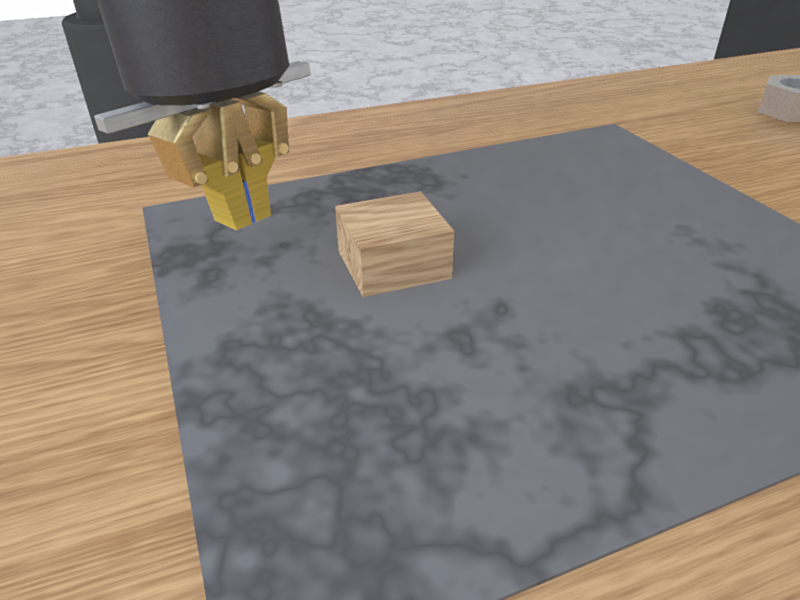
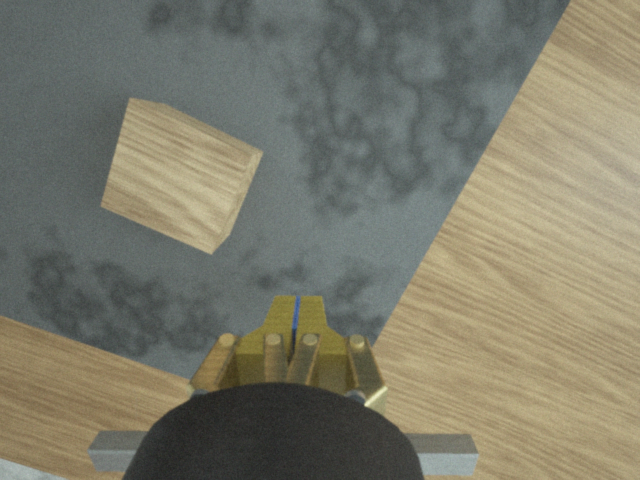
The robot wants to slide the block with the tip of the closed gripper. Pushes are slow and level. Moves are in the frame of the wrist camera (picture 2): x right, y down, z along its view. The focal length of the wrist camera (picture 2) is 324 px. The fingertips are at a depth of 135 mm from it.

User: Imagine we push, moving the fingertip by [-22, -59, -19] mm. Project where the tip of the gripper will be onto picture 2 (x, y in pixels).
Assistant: [235, 162]

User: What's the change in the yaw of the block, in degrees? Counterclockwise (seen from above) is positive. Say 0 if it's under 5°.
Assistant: 25
